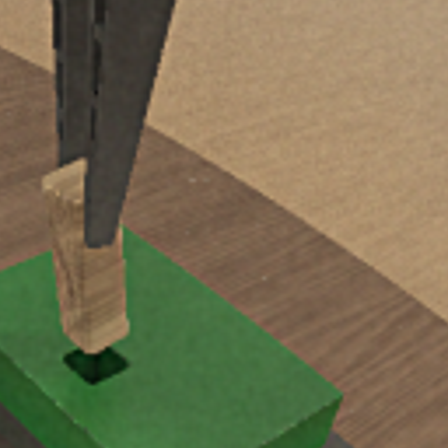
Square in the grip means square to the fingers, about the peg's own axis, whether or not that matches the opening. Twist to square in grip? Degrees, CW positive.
+18°

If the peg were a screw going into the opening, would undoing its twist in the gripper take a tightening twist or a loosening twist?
It would take a tightening twist of 18 degrees.

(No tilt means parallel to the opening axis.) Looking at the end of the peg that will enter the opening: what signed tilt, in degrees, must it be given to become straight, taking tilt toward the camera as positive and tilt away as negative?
6°

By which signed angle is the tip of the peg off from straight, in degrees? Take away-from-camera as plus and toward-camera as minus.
+6°

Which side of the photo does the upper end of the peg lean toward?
The left.
